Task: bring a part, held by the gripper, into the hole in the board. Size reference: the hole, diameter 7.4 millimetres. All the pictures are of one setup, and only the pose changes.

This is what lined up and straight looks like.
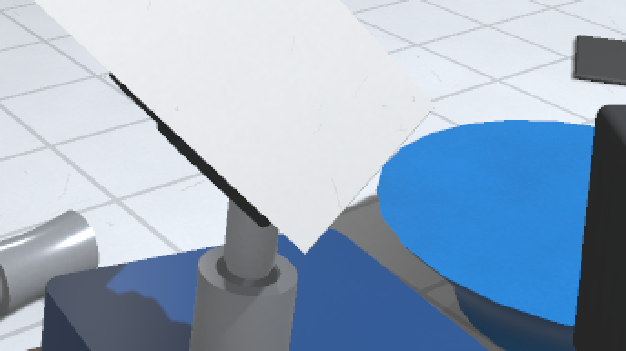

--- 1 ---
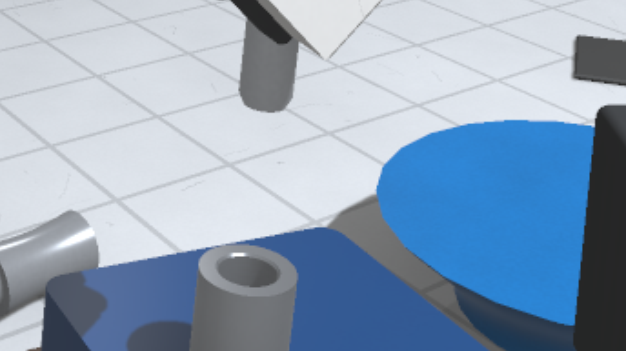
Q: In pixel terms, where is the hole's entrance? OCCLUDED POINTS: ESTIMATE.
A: [248, 269]

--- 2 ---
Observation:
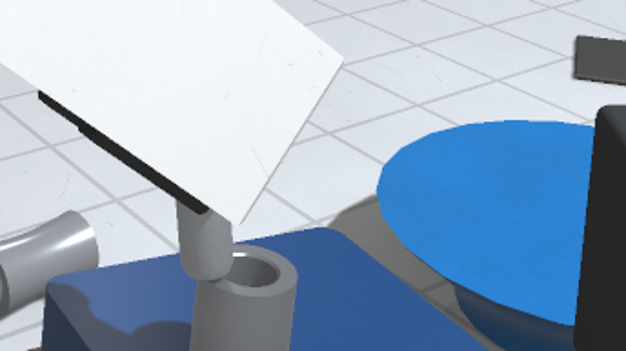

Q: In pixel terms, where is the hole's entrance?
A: [248, 269]
